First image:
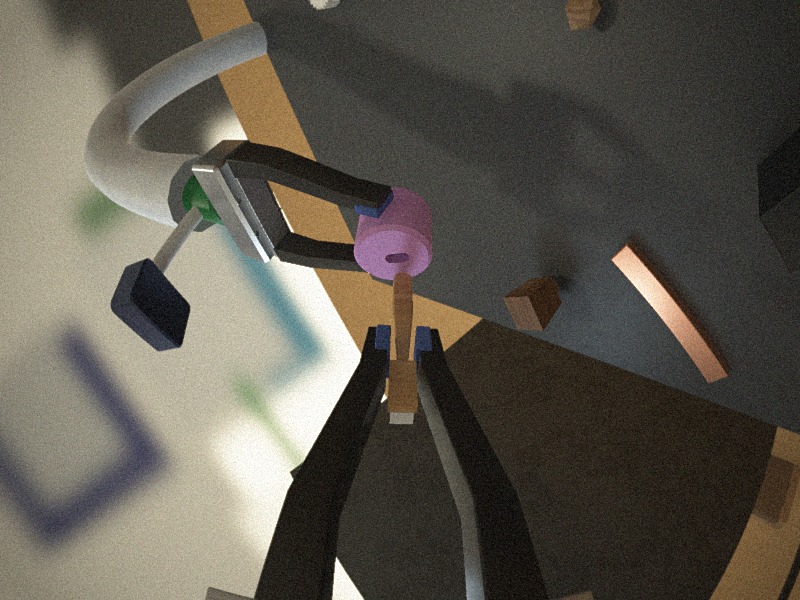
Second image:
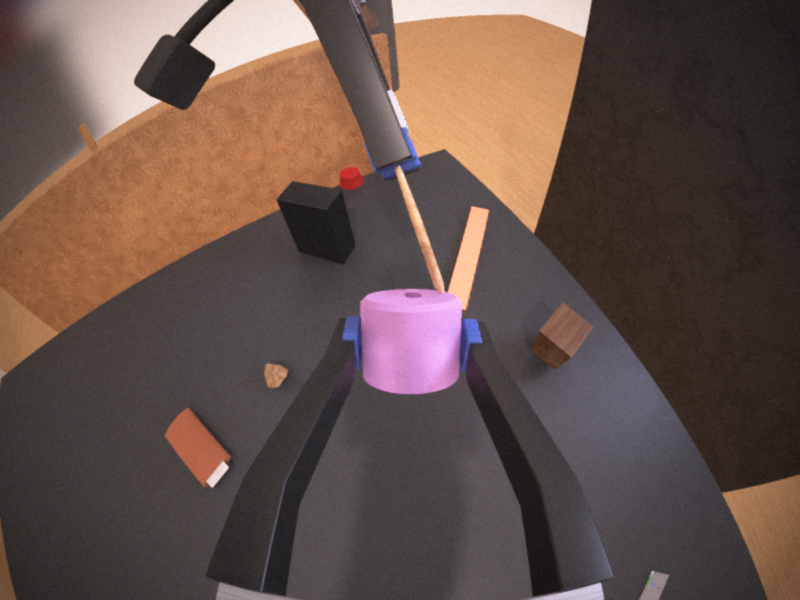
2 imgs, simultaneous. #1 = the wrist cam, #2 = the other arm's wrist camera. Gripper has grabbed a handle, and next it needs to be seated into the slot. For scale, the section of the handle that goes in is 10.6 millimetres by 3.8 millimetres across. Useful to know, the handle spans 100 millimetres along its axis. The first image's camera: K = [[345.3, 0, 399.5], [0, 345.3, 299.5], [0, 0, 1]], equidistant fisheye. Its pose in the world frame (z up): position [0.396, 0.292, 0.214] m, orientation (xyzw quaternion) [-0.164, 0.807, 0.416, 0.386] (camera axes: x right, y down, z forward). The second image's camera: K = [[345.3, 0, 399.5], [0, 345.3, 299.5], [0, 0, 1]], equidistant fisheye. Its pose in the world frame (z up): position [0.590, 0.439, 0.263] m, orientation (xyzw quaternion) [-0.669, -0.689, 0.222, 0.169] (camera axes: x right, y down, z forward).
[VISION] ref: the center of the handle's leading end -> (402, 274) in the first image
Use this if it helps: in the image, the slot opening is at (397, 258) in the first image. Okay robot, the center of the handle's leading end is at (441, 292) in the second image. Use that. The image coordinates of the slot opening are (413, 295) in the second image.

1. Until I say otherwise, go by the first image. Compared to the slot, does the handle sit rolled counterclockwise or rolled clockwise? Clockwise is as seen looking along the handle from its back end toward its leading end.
clockwise
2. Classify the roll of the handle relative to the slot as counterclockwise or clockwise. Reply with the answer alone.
clockwise
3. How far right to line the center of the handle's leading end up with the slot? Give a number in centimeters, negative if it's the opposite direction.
-0.34
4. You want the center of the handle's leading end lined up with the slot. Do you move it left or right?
left
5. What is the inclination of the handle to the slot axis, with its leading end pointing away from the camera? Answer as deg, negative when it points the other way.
+19
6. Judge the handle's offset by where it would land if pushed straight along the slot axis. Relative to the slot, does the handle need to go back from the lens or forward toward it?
Forward toward the lens, 12.7 mm.
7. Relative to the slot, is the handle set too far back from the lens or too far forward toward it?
Too far back from the lens, 12.7 mm.
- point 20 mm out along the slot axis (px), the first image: (395, 285)
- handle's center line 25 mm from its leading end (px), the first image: (402, 297)
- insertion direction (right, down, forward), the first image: [0.04, -0.80, 0.60]
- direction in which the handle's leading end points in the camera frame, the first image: [0.01, -0.56, 0.83]
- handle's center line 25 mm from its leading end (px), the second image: (423, 240)
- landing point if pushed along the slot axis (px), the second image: (441, 294)
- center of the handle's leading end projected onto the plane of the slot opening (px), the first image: (402, 273)
